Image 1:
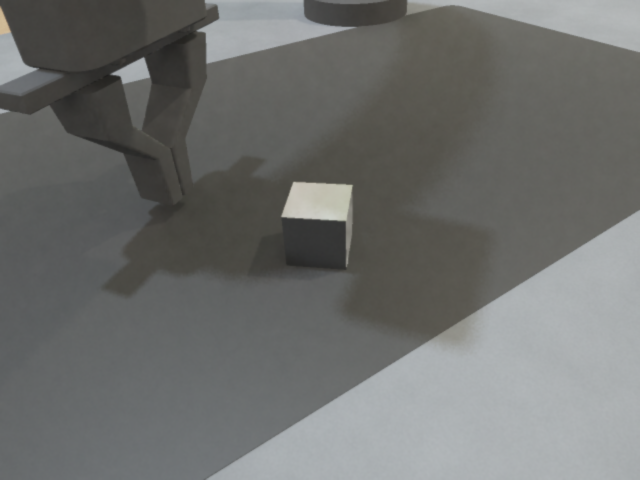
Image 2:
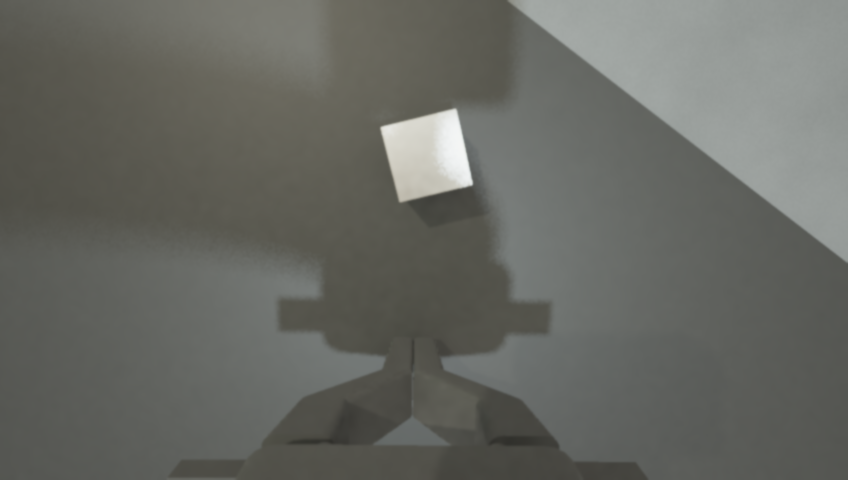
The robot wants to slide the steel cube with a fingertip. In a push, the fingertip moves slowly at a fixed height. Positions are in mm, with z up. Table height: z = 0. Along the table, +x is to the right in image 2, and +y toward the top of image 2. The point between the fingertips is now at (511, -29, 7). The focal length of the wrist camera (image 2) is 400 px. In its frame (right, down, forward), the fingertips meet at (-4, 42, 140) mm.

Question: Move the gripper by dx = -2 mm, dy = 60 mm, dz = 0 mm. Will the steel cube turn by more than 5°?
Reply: Yes.
